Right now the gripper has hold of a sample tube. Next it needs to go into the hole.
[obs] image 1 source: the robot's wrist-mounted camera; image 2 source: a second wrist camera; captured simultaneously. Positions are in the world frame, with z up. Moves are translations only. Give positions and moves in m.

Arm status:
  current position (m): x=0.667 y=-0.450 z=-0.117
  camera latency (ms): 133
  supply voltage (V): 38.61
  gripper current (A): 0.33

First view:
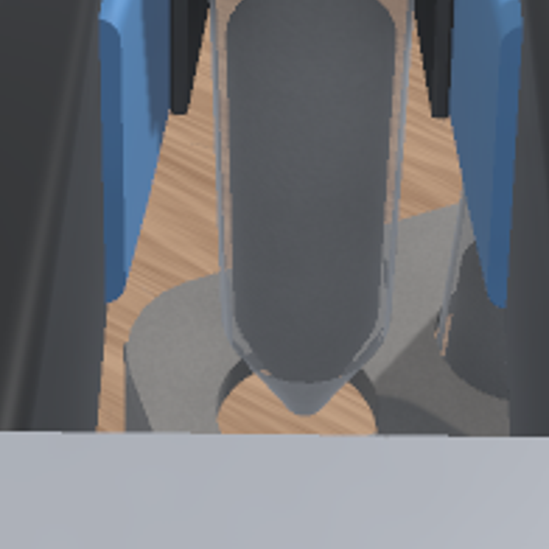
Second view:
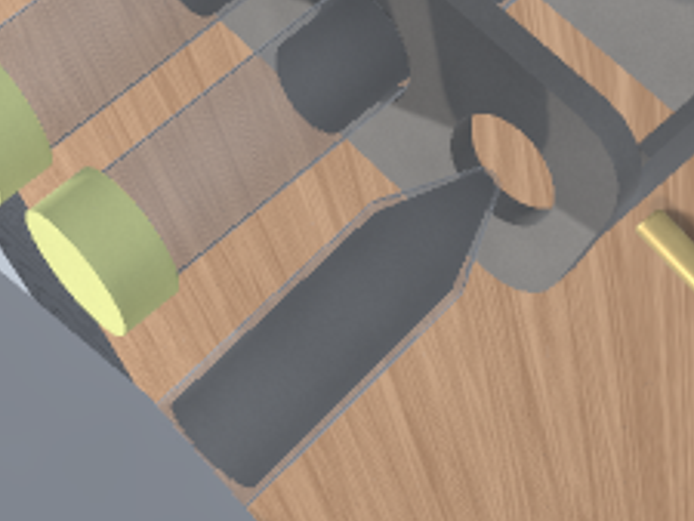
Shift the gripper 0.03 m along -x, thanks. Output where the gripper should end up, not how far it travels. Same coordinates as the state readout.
x=0.637 y=-0.450 z=-0.117

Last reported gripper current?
0.33 A

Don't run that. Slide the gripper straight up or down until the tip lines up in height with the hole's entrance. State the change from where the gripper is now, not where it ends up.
x=0.000 y=0.000 z=-0.004
